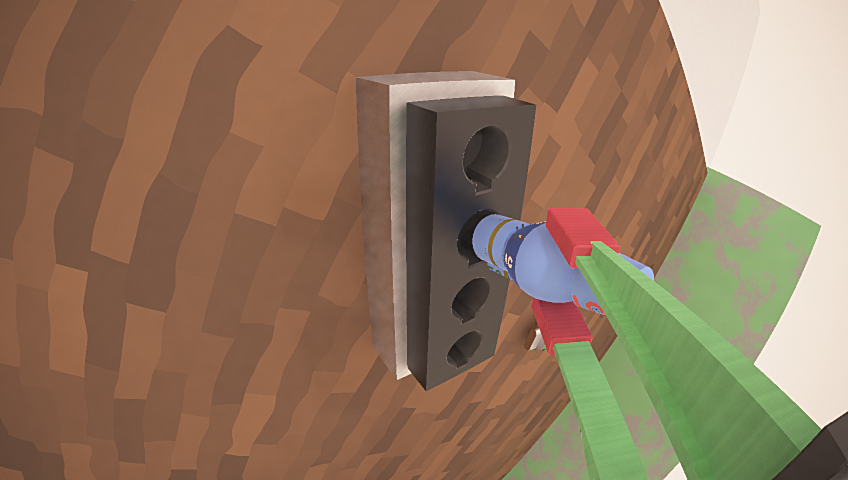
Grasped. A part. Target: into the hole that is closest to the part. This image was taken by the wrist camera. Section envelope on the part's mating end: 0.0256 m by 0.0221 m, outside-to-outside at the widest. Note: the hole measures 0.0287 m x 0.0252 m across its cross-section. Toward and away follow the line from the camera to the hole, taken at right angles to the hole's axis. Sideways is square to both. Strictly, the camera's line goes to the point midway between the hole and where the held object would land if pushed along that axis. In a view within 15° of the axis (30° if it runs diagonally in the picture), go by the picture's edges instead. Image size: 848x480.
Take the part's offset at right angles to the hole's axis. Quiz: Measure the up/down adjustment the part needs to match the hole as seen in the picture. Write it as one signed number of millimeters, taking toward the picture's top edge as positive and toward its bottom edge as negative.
-2.2 mm
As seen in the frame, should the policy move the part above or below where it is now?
Below
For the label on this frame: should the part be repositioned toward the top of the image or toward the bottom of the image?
Bottom
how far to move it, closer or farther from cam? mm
closer, 3.9 mm
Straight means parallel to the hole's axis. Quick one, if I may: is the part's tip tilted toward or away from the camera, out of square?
Away
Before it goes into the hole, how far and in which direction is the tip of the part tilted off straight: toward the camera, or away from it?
12° away from the camera
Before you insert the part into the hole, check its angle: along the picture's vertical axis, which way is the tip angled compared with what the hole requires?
Down
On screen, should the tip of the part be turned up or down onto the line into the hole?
up
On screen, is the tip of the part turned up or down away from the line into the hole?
down
